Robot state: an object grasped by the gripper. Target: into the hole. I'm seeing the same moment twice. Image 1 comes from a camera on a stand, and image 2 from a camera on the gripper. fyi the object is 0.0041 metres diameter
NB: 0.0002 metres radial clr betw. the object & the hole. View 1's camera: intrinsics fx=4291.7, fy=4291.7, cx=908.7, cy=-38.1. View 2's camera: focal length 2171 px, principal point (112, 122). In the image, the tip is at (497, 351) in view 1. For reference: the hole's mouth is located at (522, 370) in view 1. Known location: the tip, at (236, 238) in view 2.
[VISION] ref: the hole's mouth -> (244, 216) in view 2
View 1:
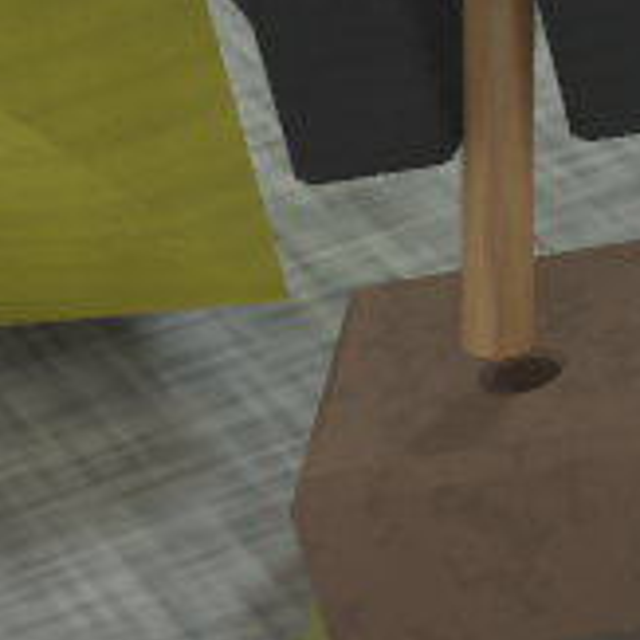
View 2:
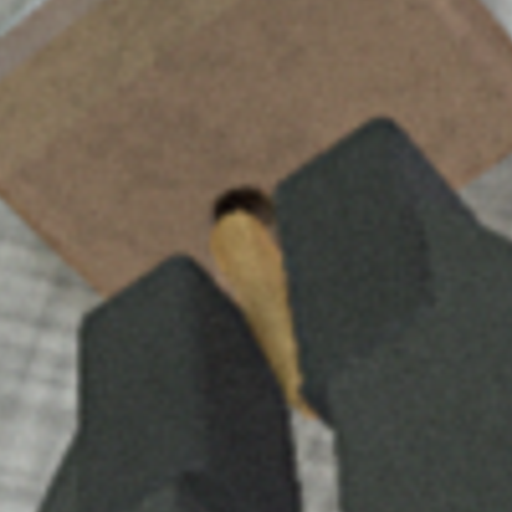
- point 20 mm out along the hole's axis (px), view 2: (268, 377)

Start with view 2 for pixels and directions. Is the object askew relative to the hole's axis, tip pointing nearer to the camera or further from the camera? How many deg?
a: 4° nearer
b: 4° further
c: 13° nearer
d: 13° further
d

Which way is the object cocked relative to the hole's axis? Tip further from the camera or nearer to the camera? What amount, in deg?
further, 13°
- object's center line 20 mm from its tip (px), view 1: (498, 25)
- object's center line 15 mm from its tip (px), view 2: (277, 310)
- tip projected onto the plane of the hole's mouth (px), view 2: (235, 226)

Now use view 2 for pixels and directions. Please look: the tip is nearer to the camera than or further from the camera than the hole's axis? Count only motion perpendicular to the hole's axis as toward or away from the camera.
further

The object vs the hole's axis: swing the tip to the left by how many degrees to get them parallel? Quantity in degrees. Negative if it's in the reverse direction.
-8

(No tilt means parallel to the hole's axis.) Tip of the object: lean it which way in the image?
Right
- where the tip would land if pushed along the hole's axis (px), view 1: (504, 375)
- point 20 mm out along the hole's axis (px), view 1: (438, 66)
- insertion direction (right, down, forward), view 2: [-0.02, -0.48, 0.88]

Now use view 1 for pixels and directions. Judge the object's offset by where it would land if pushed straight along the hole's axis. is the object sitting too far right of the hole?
no

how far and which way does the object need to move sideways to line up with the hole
1 mm right
